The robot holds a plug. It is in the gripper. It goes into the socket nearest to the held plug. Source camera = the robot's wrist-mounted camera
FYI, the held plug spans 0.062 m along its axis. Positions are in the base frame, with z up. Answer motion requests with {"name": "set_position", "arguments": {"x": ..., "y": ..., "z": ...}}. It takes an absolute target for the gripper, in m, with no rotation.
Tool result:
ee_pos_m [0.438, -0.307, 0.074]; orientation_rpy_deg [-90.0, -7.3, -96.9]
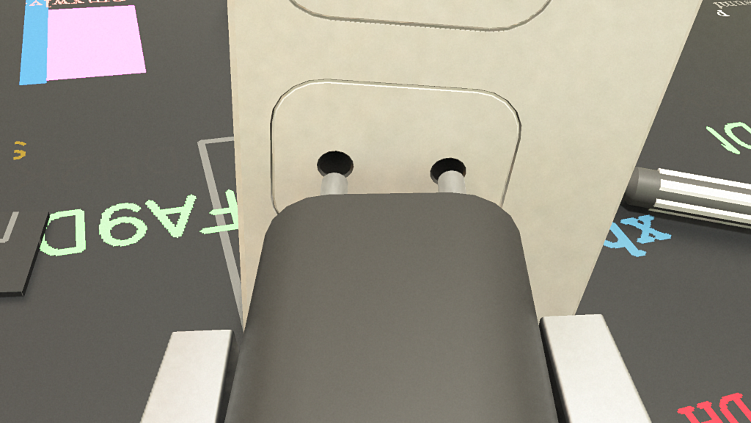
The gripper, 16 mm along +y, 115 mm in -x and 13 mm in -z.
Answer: {"name": "set_position", "arguments": {"x": 0.323, "y": -0.291, "z": 0.061}}
